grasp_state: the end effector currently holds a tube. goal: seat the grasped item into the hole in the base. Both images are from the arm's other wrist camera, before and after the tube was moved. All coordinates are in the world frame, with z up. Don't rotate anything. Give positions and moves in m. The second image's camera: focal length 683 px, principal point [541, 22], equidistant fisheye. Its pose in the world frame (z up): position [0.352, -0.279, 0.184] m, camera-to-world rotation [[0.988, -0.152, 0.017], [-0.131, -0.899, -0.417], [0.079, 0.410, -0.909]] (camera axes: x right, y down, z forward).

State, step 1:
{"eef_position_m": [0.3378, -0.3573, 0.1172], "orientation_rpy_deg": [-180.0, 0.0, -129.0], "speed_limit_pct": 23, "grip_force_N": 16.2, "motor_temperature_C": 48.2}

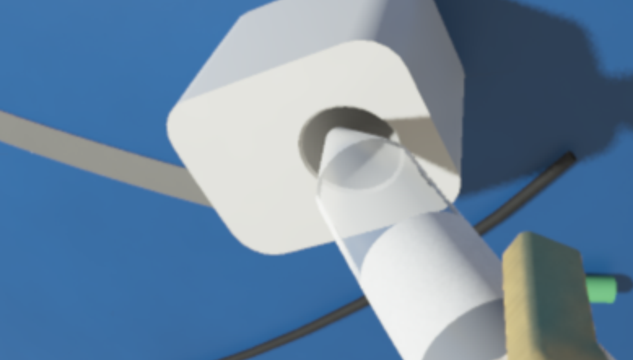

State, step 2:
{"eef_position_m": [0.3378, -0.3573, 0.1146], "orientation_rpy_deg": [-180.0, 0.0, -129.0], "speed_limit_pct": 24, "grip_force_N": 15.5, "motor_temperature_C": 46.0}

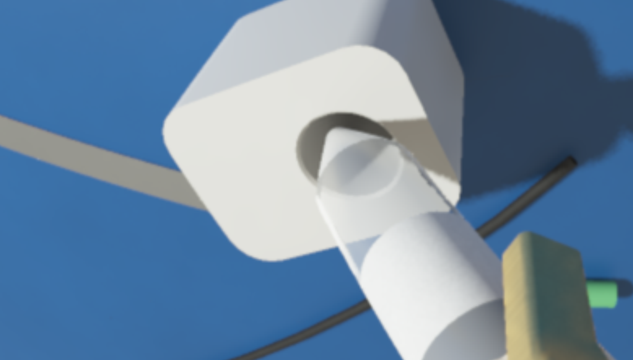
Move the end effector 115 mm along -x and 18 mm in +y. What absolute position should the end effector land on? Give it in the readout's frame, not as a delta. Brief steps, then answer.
Now at [0.3378, -0.3573, 0.1146]
Move by [-0.1150, 0.0180, 0.0000]
x: 0.3378 - 0.1150 = 0.2228
y: -0.3573 + 0.0180 = -0.3393
z: 0.1146 + 0.0000 = 0.1146
Answer: [0.2228, -0.3393, 0.1146]
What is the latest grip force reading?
15.5 N
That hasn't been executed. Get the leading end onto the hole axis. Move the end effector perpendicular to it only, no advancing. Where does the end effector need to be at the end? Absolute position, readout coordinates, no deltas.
[0.3366, -0.3669, 0.1146]
